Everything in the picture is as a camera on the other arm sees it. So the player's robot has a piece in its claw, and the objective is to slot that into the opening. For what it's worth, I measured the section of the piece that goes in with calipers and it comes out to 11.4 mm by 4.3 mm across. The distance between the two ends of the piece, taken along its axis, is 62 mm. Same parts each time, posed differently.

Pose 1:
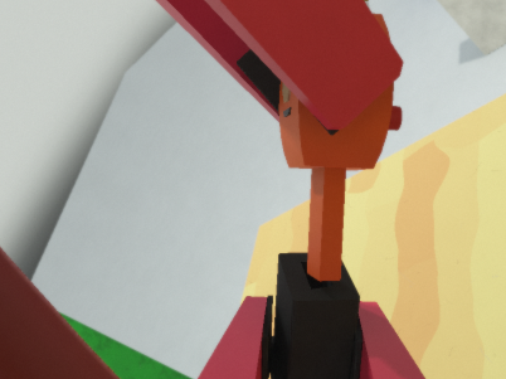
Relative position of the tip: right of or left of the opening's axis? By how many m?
0.0013 m right
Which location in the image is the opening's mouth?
(317, 274)
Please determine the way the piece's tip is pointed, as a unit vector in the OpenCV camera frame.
[-0.04, 0.99, 0.13]

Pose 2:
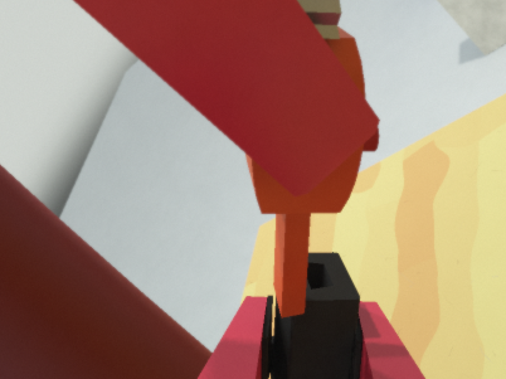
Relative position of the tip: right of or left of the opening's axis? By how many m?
0.0049 m left
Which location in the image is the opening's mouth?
(317, 274)
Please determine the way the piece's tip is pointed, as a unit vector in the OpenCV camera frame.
[-0.05, 0.88, 0.47]

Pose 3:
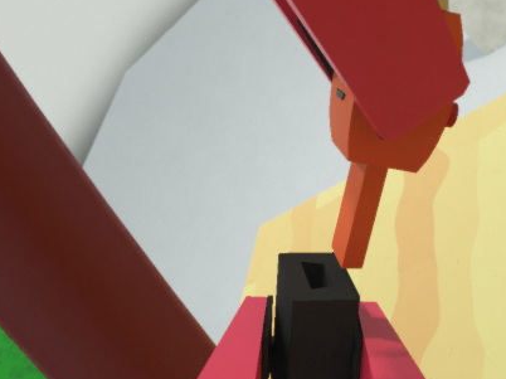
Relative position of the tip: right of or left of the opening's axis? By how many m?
0.0054 m right
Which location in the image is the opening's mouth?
(317, 274)
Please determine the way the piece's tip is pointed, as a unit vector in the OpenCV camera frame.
[-0.20, 0.91, 0.38]

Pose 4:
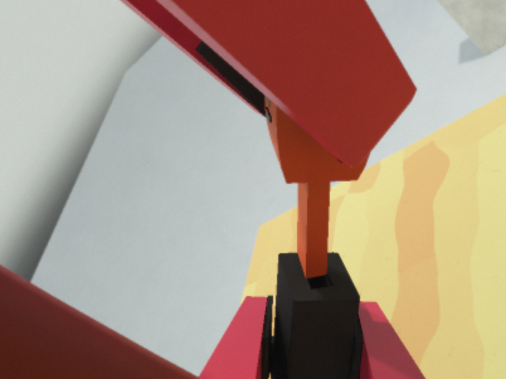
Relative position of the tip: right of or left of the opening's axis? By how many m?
0.0012 m left
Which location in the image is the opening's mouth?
(317, 274)
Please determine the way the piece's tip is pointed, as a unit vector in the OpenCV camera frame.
[-0.01, 0.87, 0.50]

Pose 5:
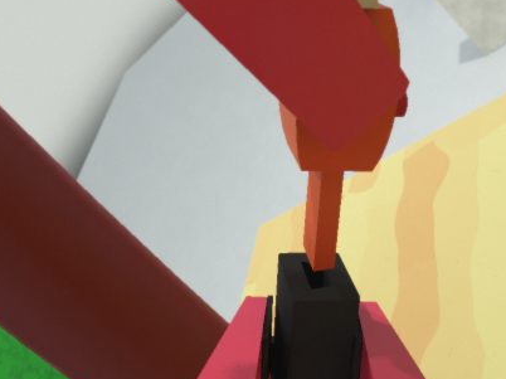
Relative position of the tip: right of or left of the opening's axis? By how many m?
0.0000 m
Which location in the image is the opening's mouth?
(317, 274)
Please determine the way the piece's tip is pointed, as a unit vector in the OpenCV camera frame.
[-0.06, 0.88, 0.47]

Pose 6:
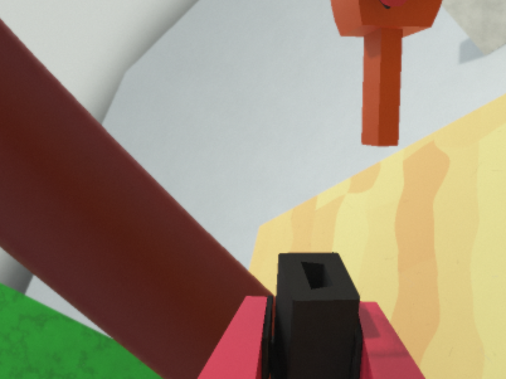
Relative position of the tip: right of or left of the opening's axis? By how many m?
0.0094 m right
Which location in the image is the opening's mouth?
(317, 274)
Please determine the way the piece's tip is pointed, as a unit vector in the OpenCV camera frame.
[0.00, 0.97, 0.23]

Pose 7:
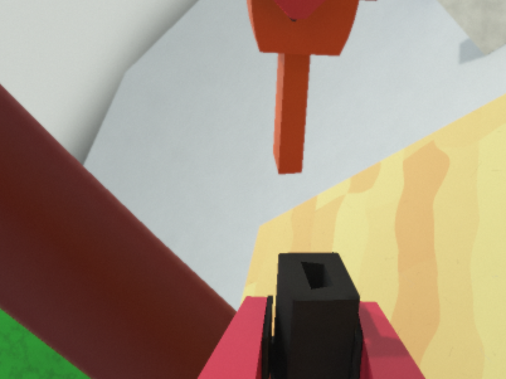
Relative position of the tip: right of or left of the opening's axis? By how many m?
0.0072 m left
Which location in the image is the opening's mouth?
(317, 274)
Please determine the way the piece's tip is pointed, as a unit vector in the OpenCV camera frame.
[-0.06, 0.88, 0.47]

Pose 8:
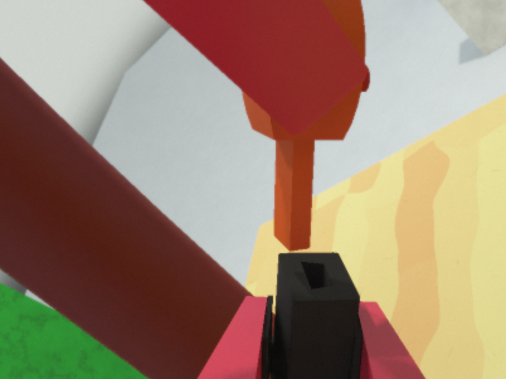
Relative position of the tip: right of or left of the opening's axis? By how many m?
0.0054 m left
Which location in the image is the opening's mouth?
(317, 274)
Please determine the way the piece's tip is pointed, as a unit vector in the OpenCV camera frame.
[-0.04, 0.95, 0.32]
